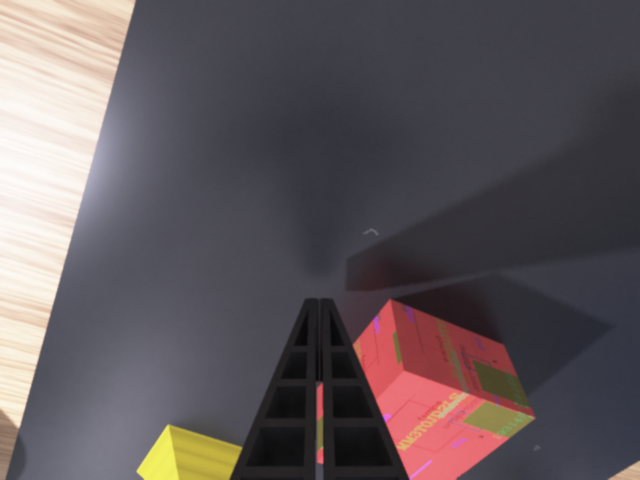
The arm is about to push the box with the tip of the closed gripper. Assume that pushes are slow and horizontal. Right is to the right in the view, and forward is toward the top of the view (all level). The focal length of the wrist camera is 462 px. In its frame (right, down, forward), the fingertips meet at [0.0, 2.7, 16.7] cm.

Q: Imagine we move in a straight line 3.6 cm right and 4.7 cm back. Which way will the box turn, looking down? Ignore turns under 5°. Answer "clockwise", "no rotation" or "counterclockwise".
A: no rotation
